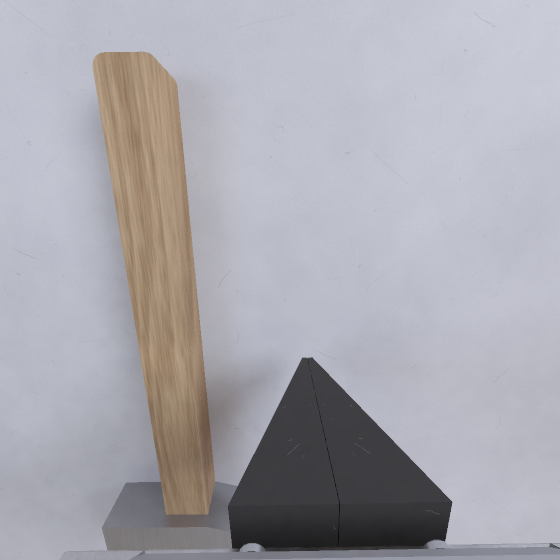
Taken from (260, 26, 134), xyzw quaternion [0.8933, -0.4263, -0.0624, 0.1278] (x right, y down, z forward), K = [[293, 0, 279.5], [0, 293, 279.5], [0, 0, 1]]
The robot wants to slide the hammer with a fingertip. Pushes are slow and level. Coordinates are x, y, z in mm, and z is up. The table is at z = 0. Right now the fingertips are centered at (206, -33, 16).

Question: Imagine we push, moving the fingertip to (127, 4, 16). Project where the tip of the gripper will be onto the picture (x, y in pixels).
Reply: (147, 437)

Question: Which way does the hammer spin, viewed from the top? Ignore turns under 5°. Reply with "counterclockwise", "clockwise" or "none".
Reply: counterclockwise

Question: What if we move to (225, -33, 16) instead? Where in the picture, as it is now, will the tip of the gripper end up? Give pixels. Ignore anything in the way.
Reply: (334, 342)

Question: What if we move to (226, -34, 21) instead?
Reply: (339, 347)

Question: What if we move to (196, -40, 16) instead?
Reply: (304, 393)
